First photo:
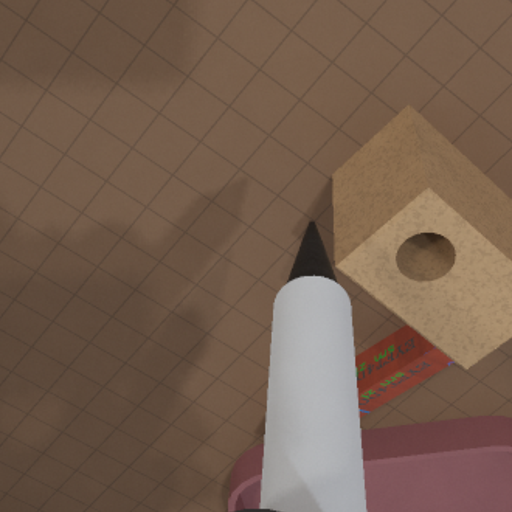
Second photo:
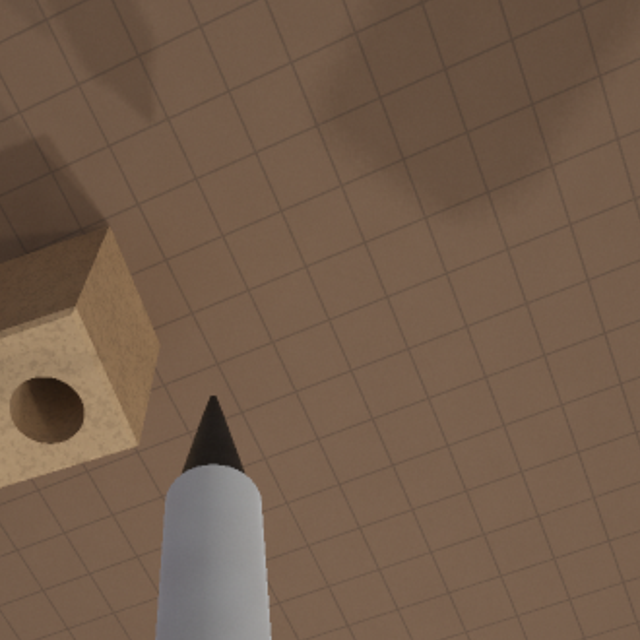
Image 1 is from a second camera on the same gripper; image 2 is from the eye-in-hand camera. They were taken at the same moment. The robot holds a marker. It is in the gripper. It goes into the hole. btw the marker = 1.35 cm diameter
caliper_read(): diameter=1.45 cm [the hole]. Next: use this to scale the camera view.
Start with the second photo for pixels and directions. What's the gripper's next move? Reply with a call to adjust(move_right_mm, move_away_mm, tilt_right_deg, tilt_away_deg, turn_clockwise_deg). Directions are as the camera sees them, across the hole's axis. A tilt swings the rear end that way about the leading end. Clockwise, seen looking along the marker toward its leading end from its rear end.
adjust(-28.0, 22.3, -3, -1, 0)
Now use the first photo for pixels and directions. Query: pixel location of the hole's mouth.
(425, 257)
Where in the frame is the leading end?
(312, 223)
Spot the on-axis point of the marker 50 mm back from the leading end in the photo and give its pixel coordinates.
(312, 380)
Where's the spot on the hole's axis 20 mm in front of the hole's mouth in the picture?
(435, 308)
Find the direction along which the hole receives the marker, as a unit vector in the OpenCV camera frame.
[0.01, -0.52, 0.85]
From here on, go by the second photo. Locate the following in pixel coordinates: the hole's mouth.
(46, 410)
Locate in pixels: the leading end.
(213, 398)
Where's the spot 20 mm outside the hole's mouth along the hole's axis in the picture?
(25, 464)
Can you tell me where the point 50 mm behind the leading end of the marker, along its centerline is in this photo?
(213, 595)
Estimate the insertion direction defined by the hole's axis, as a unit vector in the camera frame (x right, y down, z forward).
[0.04, -0.45, 0.89]
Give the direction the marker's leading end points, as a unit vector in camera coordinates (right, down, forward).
[0.00, -0.48, 0.88]
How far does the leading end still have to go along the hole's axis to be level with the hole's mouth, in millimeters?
22 mm
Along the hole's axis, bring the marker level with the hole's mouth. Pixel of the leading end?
(218, 345)
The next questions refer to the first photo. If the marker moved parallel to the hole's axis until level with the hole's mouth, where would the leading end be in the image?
(312, 173)
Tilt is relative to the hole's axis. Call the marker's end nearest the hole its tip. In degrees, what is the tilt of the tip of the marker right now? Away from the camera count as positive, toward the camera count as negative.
+3°
